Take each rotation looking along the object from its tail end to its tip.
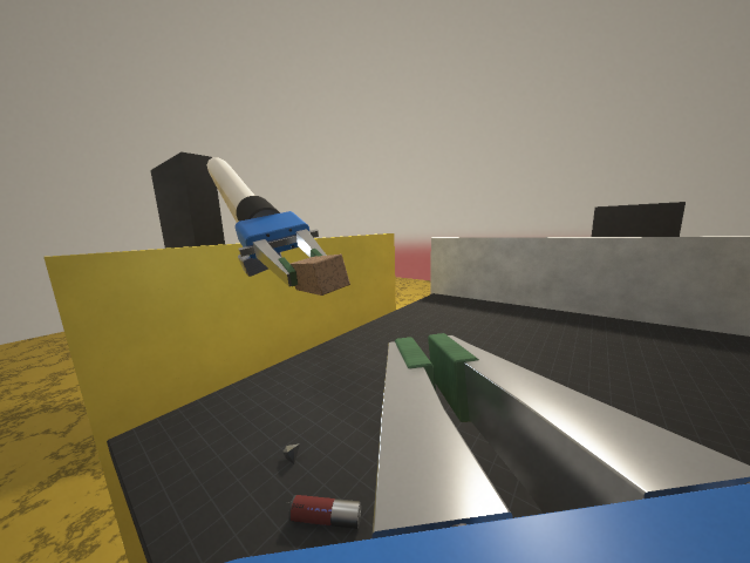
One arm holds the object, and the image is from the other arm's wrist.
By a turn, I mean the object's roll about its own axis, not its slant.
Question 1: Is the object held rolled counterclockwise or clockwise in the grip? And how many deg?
0 degrees
